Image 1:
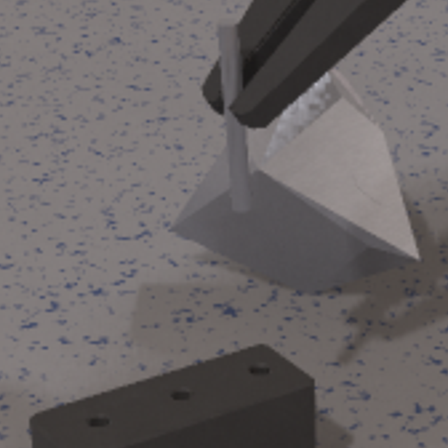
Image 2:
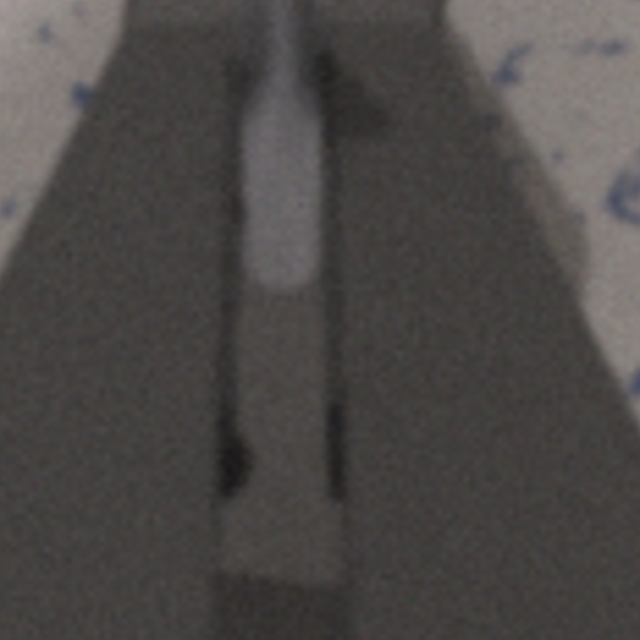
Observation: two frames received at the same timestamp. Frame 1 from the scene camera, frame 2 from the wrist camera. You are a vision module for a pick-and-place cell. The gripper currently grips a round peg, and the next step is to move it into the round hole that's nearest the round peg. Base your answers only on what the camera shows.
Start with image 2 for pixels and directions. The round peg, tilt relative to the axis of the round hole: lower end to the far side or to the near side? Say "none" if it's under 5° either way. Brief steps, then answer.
If it were straight, the round peg would be seen about 22° from end-on
It's seen about 24° from end-on
Its tail end leans 24 - 22 = 2° to the far side, so its lower end points to the near side
So: none

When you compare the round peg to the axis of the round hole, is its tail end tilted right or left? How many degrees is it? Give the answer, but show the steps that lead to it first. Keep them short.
Lower end at (281, 257)
30 mm back along its center line: (281, 43)
If it were straight, that would be at (289, 66)
The difference has a component of 8.3 px left
At about 17.32 px/mm, that's 8.3 / 17.32 = 0.5 mm
Its tail end leans asin(0.5 / 30) = 1° that way, so its lower end points right
So: 1° left

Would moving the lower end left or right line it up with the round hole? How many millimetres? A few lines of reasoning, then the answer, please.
Lower end at (281, 257), round hole at (216, 462)
Gap along the axis ≈ 42.3 mm
Pushed straight in, it lands at (272, 463)
Its miss has a component of 56.1 px right
Scale that way ≈ 13.3 px/mm
Offset = 56.1 / 13.3 = 4.2 mm
So: 4.2 mm left
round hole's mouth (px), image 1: (260, 369)
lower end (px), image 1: (242, 207)
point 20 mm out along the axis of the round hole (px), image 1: (257, 297)
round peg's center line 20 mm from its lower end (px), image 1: (235, 129)
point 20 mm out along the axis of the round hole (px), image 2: (216, 373)
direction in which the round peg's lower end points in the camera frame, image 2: [0.00, 0.46, 0.89]
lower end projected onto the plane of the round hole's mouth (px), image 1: (249, 363)

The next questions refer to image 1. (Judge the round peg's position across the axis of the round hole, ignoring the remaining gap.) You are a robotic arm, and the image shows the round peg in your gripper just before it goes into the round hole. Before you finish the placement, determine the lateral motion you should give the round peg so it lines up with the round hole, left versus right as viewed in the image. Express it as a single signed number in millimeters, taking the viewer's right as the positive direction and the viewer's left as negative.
+2.6 mm

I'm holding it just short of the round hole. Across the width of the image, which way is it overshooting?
To the left.

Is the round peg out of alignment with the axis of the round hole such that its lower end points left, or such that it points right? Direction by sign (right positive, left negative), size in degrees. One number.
2

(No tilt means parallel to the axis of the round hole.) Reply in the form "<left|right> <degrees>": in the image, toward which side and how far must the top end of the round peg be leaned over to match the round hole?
right 2
